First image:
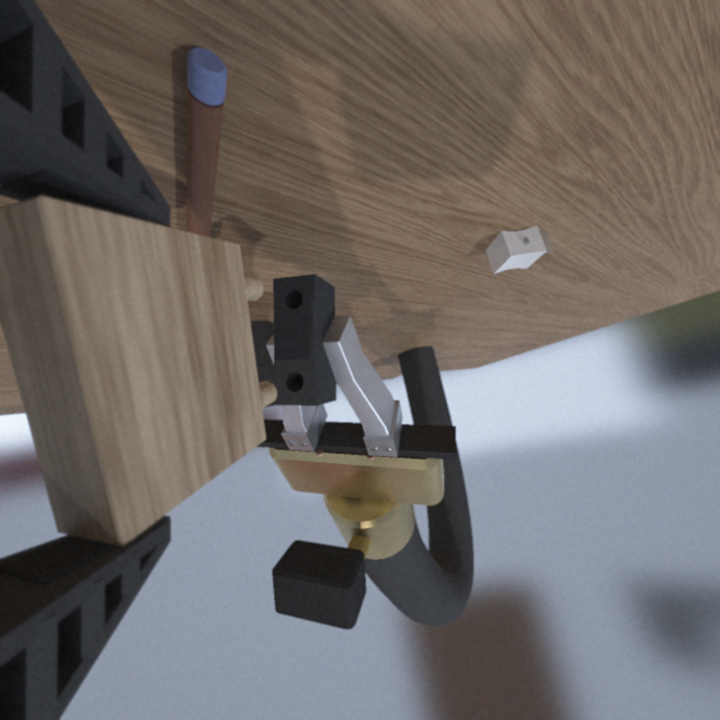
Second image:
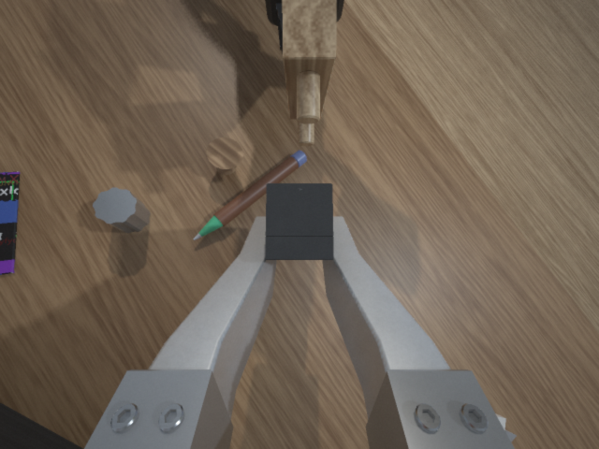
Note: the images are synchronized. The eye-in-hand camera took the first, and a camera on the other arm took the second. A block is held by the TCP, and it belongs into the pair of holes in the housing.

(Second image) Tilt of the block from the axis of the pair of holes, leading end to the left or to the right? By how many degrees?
0°

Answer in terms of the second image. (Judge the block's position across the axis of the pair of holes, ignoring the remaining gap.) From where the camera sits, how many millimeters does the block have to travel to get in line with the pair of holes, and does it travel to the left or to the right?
3 mm, to the left

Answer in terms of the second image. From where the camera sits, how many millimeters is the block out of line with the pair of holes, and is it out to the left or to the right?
3 mm, to the right

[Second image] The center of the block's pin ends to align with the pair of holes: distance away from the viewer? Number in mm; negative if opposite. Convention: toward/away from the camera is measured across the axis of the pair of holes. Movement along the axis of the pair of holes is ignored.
3

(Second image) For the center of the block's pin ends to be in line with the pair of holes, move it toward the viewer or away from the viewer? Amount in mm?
3 mm away

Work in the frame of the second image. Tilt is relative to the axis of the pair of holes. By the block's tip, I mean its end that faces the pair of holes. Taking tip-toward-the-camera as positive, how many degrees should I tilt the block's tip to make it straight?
12 degrees

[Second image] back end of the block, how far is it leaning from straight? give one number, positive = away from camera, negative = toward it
-12°
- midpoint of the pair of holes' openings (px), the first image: (294, 340)
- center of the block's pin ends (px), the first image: (261, 341)
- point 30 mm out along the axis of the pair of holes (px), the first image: (251, 333)
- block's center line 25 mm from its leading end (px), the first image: (207, 353)
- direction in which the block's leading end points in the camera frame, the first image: [0.29, -0.19, 0.94]
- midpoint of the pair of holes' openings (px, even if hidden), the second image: (299, 202)
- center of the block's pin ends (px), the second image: (306, 134)
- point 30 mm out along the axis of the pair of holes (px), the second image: (299, 136)
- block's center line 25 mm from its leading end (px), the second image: (306, 74)
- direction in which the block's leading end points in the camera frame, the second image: [0.01, 1.00, 0.08]
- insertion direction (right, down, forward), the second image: [0.00, 0.99, -0.12]
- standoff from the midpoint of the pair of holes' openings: 29 mm
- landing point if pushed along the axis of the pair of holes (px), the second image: (307, 200)
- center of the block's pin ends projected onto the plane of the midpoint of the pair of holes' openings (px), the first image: (300, 346)

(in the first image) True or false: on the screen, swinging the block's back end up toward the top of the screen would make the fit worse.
False

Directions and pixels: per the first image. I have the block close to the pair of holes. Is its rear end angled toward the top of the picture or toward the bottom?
Bottom
